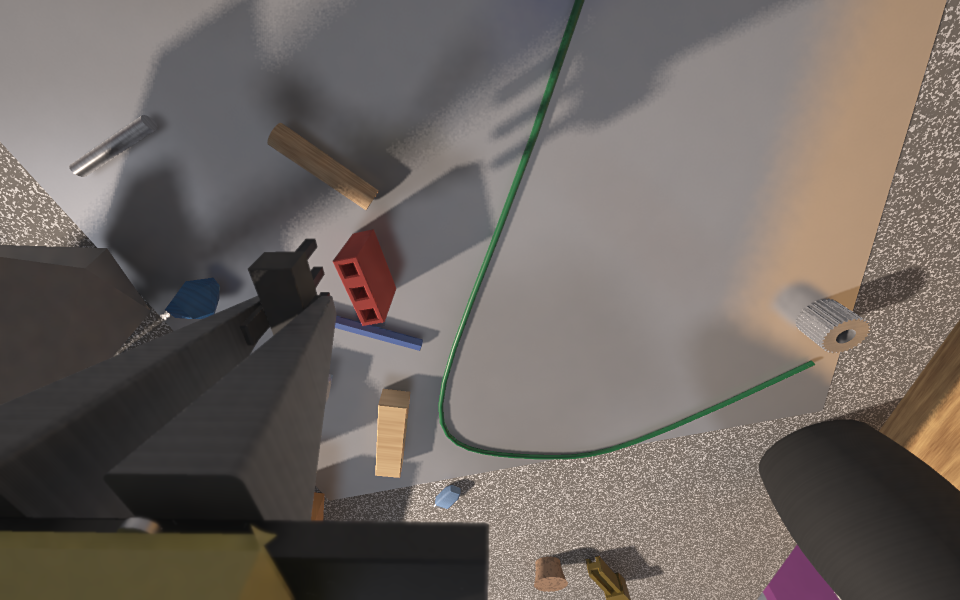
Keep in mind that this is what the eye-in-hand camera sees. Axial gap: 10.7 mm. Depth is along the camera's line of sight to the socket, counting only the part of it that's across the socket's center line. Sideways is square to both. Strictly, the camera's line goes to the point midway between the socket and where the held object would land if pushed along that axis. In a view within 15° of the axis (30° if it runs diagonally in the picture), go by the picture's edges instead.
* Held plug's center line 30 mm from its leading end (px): (289, 314)
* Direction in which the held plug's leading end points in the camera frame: [-0.04, -0.55, 0.83]
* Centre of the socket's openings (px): (359, 293)
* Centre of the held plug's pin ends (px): (319, 270)
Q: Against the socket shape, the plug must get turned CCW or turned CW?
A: CCW
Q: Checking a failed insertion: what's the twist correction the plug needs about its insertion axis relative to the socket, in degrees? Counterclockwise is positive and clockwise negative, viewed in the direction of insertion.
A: 12°
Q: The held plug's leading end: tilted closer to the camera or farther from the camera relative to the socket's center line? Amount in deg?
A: 0°
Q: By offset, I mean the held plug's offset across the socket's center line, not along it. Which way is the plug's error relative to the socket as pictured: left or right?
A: Left
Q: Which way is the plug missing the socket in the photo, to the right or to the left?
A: It's missing it to the left.
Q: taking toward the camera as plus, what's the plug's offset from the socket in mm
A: +7.7 mm
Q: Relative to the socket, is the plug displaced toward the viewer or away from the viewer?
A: Toward the viewer
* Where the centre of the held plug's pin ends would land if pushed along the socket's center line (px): (328, 258)
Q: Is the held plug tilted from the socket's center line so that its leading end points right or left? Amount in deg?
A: Left, 2°
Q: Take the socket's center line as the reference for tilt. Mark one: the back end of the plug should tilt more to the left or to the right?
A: left
